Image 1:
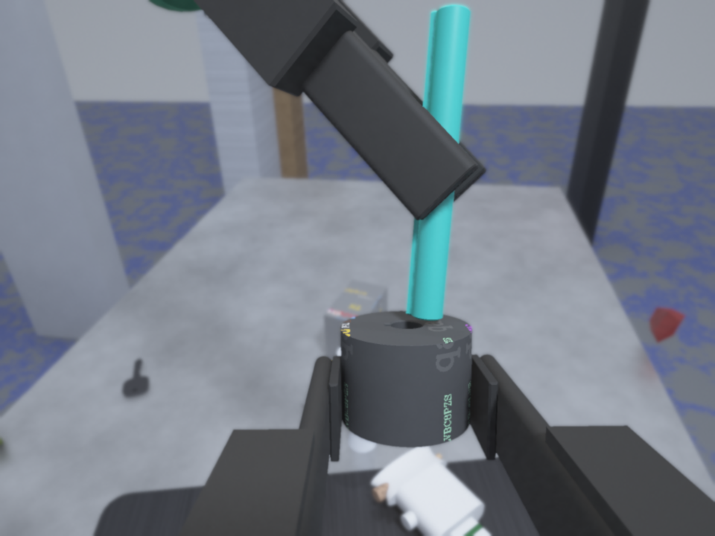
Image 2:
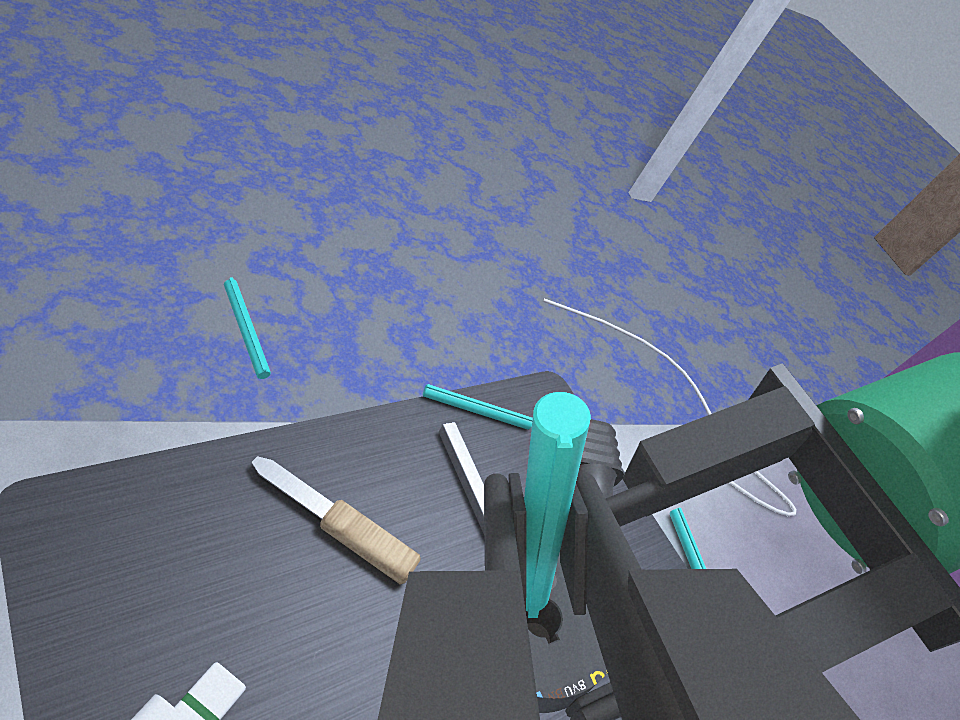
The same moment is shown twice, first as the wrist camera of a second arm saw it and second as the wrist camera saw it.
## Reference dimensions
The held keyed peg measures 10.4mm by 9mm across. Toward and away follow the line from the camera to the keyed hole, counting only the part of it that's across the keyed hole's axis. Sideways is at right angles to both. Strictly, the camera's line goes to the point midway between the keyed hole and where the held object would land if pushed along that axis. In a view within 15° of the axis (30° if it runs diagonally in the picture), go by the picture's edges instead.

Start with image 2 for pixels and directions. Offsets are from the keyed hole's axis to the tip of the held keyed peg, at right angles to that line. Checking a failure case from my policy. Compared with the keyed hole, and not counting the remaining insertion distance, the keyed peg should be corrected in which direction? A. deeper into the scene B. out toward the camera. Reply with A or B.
B

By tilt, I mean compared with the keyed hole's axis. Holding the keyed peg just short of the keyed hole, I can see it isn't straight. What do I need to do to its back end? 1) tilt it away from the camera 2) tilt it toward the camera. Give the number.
2

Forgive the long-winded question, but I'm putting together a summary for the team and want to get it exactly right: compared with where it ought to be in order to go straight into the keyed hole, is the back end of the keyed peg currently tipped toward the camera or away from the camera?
Away

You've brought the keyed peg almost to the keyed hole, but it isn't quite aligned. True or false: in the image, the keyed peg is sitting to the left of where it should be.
True

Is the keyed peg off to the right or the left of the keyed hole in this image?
The left

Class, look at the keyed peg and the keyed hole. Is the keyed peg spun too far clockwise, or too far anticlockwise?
clockwise

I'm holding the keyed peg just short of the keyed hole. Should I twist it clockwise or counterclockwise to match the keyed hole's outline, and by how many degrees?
Counterclockwise, 22 degrees.

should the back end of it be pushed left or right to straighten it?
right

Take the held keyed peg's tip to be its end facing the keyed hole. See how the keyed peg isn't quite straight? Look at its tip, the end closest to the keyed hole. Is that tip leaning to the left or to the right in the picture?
Right

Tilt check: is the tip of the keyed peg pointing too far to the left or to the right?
right
